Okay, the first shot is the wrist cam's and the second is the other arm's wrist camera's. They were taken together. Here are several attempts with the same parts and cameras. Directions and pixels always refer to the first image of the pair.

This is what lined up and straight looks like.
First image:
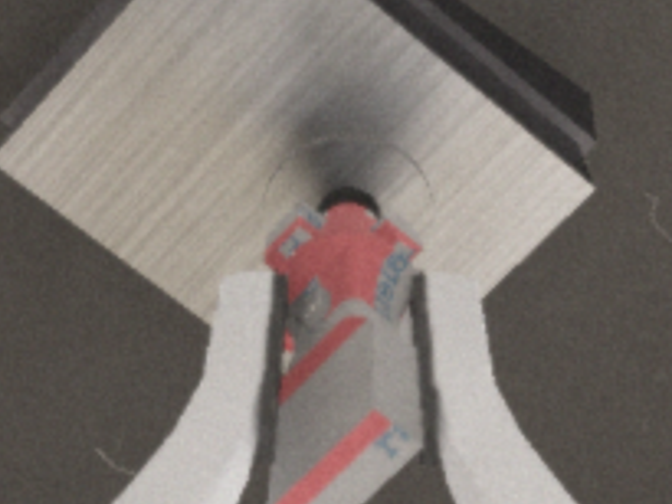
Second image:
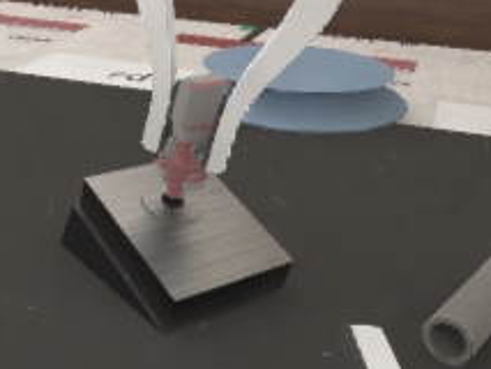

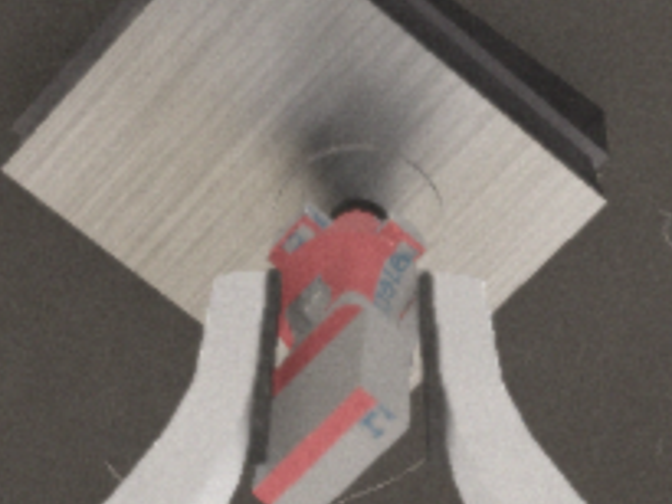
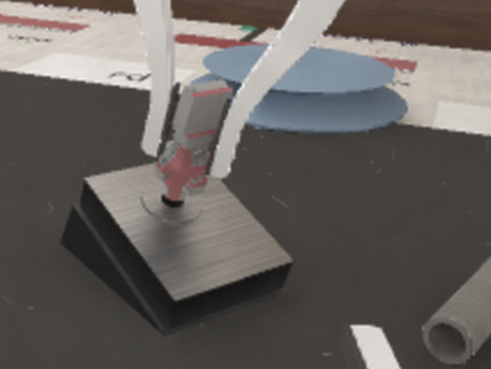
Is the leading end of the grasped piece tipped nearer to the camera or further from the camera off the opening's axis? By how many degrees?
further, 3°

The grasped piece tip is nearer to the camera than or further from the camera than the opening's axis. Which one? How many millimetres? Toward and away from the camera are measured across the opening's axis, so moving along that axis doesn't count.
0.0 mm

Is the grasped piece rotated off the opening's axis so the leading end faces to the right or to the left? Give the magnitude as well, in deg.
right, 2°
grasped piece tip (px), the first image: [358, 240]
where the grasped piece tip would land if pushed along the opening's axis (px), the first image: [358, 228]

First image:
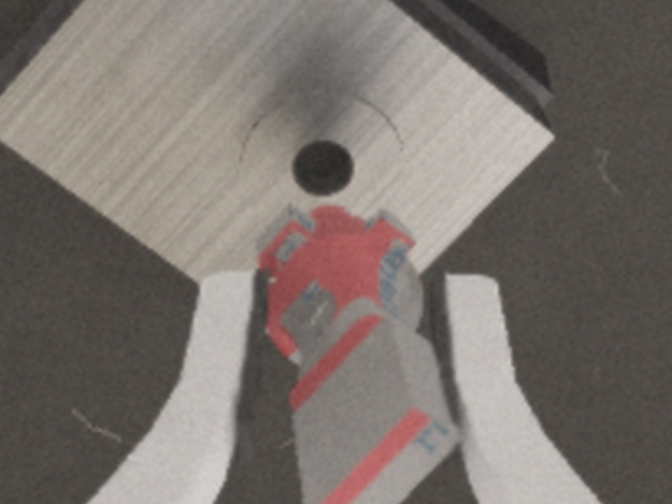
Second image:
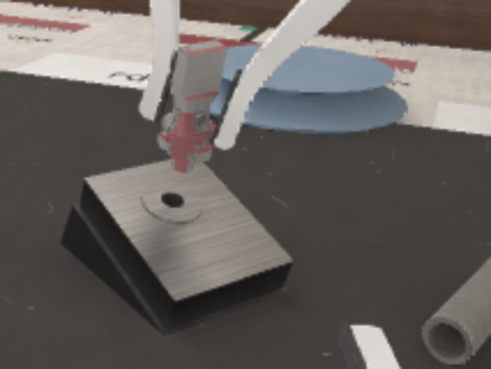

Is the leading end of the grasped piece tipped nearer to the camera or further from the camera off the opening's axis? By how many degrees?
0°

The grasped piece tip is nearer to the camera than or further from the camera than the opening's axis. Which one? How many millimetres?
further, 1.5 mm

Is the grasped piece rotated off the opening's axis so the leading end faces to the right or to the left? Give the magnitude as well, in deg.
left, 4°
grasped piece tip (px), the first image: [328, 231]
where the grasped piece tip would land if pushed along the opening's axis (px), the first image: [324, 180]
